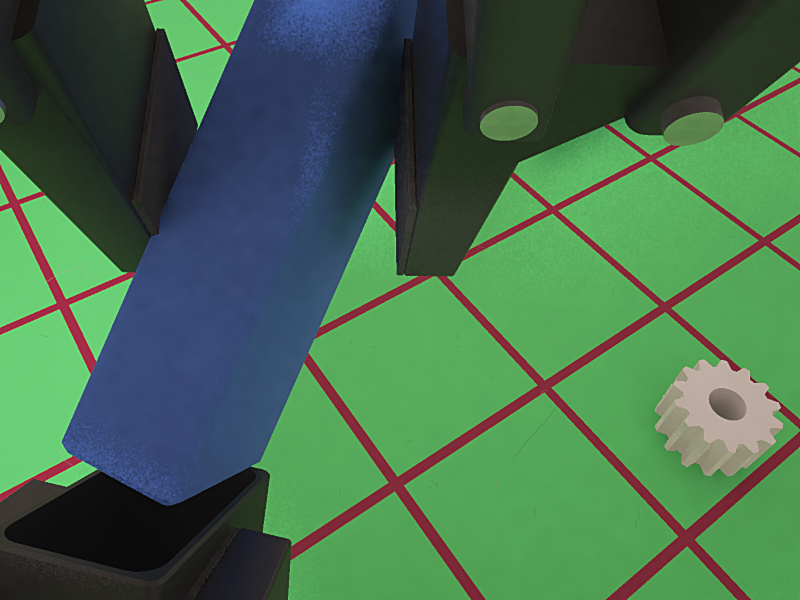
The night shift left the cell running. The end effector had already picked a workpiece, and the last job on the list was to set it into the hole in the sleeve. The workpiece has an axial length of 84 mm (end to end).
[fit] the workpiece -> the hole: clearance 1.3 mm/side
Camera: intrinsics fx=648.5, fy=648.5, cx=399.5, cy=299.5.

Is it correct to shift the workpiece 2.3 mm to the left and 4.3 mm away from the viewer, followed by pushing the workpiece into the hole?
Not yet. That move goes the wrong way. Tilt the workpiece's back end 16 degrees to the left, pivoting on its leading end. Twist it 2 degrees anticlockwise, as seen from its back end. Move the workpiece 2.3 mm to the left and 4.3 mm toward the viewer. Then slide it straight in.
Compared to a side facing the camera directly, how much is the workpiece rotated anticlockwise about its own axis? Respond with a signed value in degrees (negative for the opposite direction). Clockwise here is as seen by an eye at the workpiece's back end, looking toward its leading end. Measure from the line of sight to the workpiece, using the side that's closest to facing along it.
-22
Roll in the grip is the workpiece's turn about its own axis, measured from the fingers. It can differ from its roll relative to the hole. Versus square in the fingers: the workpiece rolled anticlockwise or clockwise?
clockwise
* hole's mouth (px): (148, 498)
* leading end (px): (171, 457)
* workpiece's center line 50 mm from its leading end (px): (320, 118)
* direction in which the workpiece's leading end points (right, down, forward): [-0.41, 0.91, 0.01]
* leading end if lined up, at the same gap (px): (151, 470)
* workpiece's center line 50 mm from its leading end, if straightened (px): (212, 79)
